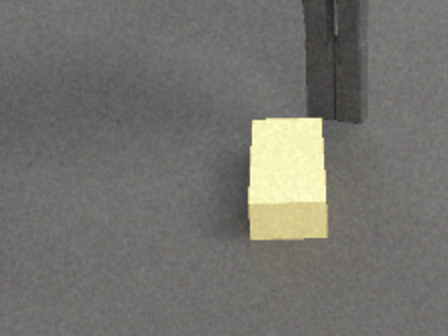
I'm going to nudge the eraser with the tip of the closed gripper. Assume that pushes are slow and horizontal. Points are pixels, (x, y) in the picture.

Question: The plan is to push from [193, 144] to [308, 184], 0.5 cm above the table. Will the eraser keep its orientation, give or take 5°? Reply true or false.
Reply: false
